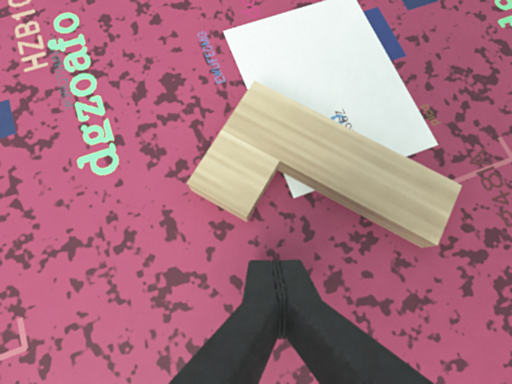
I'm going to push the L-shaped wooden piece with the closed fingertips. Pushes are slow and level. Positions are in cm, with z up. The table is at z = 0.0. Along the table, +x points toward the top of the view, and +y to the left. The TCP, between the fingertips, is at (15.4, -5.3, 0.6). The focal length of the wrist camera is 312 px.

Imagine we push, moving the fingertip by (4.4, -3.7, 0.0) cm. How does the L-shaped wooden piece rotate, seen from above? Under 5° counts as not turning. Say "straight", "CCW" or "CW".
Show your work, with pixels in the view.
The push goes from (275, 276) to (358, 172).
In the view, it goes mostly up.
The center of mass is at (314, 164).
The push's line passes right of the center of mass.
Pushing up, right of the center of mass, turns it counterclockwise.
Answer: CCW

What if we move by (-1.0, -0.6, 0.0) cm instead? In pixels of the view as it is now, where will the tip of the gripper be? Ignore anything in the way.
(291, 303)
